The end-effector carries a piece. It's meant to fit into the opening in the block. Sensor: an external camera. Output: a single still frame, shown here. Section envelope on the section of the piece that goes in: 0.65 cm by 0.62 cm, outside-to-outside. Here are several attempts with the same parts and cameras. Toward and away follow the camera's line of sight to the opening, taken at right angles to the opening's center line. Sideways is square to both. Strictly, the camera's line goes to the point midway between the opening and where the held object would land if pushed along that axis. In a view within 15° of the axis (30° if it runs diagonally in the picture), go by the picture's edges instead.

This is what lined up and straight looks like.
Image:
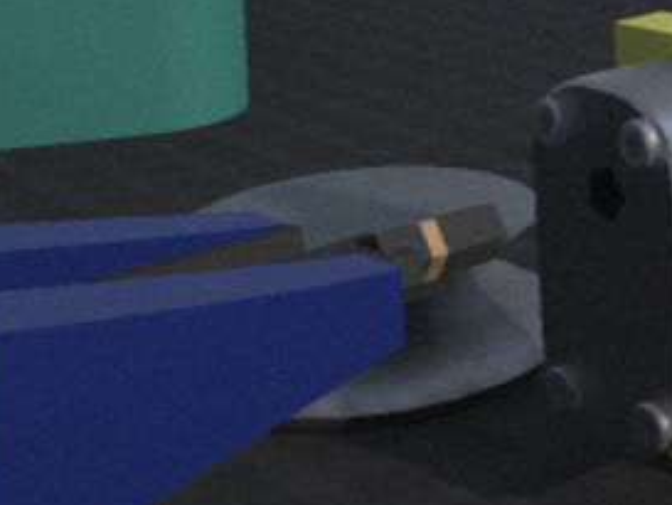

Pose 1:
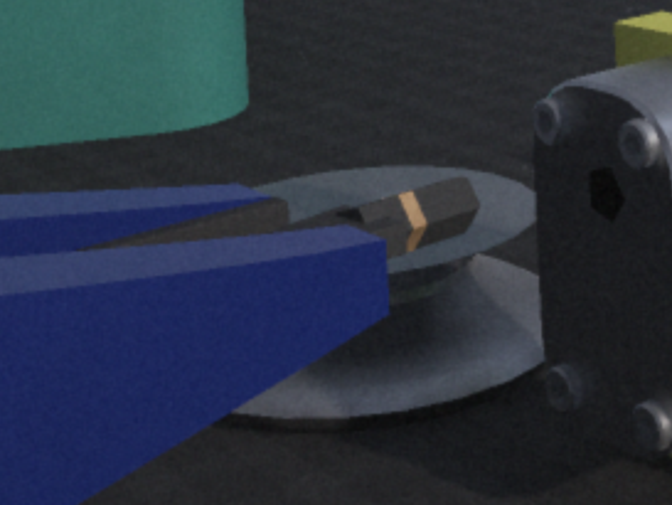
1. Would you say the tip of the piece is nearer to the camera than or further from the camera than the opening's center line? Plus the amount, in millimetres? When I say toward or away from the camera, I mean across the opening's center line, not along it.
Further, 4 mm
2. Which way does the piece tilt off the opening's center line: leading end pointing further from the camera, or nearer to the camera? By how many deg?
Further, 6°
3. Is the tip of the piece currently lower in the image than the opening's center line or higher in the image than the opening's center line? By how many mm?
Higher, 4 mm

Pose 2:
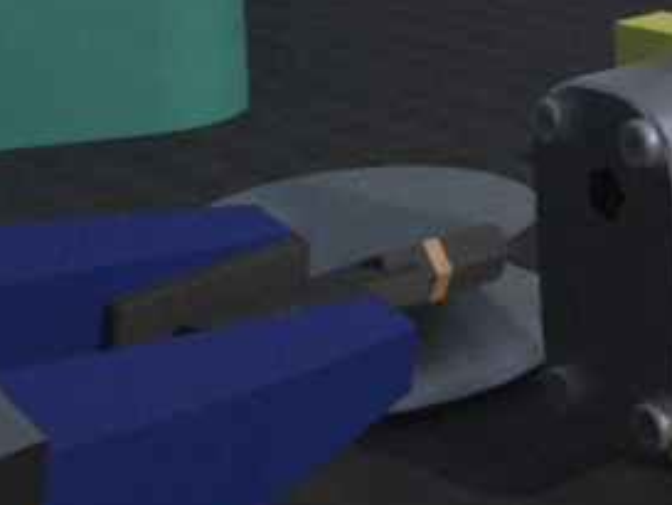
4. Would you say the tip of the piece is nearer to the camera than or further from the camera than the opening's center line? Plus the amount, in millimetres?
Further, 4 mm
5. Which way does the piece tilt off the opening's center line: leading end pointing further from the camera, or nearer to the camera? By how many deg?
0°
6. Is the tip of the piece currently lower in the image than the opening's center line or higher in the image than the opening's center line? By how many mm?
Lower, 2 mm

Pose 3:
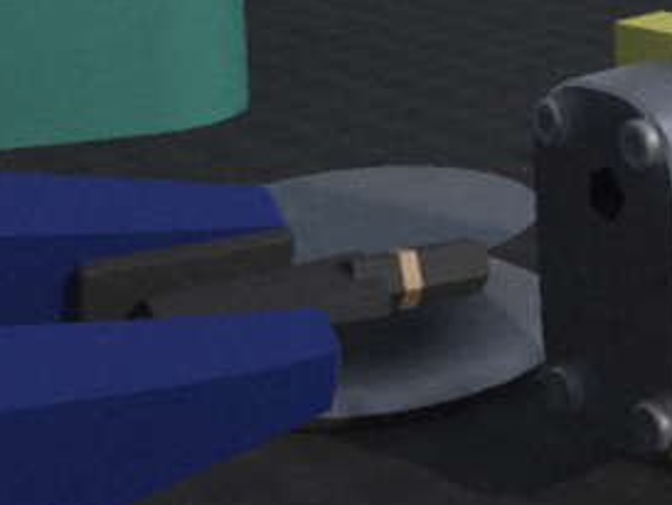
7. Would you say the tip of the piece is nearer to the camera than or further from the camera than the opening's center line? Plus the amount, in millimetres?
Further, 9 mm
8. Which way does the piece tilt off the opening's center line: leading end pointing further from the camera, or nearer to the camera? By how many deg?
Nearer, 14°
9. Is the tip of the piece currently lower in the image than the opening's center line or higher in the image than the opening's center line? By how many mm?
Lower, 3 mm

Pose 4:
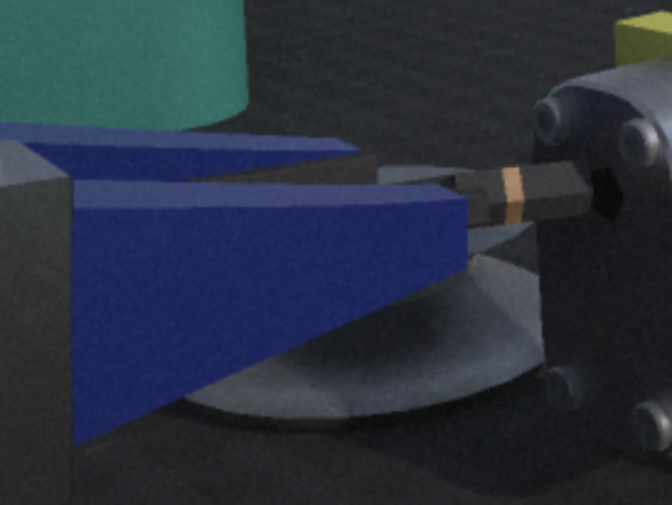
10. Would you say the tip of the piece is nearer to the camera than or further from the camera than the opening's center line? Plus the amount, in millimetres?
Further, 1 mm
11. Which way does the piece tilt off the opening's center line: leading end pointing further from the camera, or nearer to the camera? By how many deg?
Nearer, 24°
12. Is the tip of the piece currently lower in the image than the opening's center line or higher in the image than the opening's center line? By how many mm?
Higher, 2 mm
